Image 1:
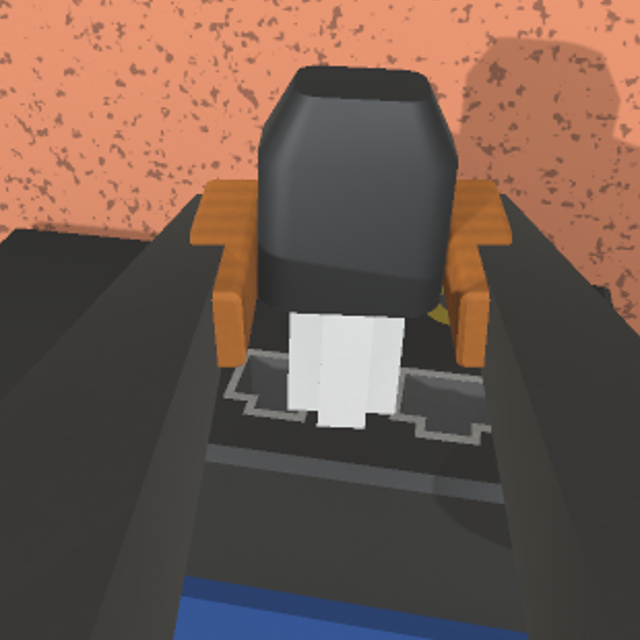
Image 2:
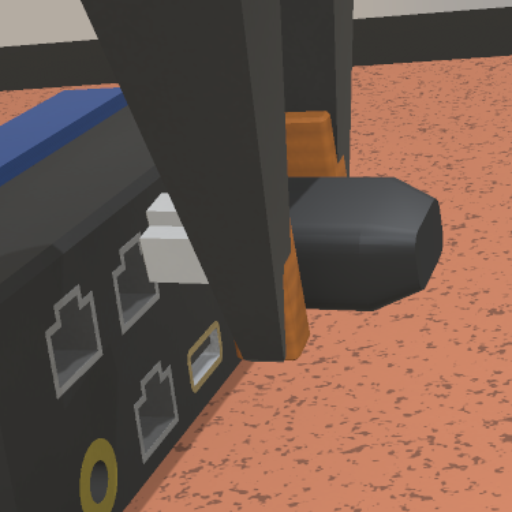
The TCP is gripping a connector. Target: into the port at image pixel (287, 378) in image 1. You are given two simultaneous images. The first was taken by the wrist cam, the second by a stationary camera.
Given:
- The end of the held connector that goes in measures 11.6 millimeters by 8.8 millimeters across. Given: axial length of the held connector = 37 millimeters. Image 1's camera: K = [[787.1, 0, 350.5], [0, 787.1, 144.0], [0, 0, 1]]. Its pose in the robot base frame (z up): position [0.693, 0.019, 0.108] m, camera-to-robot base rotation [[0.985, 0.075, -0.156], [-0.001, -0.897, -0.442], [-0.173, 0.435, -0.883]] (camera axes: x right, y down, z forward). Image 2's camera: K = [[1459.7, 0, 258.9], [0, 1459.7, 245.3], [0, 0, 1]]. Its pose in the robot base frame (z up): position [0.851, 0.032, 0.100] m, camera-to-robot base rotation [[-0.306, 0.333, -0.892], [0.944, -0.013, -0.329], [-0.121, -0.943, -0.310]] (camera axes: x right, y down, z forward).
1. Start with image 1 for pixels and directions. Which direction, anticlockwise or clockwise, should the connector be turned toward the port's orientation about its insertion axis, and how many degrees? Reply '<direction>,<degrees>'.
clockwise,9.9
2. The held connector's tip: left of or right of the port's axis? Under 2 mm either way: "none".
right
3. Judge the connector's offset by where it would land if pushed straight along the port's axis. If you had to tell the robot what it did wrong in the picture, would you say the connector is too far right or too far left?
I'd say it's too far right.
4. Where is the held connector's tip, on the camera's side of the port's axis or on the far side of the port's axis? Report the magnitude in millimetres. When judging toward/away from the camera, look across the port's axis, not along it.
12.1 mm to the camera's side
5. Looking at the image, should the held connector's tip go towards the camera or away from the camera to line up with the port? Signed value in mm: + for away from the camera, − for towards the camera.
12.1
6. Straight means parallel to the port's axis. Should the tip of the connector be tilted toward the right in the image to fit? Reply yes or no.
yes
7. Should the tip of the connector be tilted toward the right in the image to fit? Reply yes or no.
yes
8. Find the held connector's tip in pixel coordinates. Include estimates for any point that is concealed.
[341, 391]
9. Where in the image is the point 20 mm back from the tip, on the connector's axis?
[351, 240]
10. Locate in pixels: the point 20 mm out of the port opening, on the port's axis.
[280, 250]
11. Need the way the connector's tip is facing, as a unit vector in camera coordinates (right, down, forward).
[-0.06, 0.90, 0.44]
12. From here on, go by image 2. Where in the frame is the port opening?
[136, 285]
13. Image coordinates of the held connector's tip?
[160, 238]
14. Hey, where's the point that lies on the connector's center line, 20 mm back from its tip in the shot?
[300, 241]
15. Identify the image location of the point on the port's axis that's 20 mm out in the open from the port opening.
[268, 285]
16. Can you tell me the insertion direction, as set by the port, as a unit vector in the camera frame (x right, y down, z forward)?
[-0.94, 0.01, 0.33]
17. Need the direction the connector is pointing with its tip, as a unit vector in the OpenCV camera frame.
[-0.93, -0.02, 0.38]
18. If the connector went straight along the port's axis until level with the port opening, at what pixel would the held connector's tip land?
[100, 239]
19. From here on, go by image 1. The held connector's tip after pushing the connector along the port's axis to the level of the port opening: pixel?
[341, 449]
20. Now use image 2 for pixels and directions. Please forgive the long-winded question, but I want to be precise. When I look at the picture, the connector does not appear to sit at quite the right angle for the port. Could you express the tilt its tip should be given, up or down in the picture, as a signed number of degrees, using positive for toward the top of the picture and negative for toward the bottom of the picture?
-1.9°
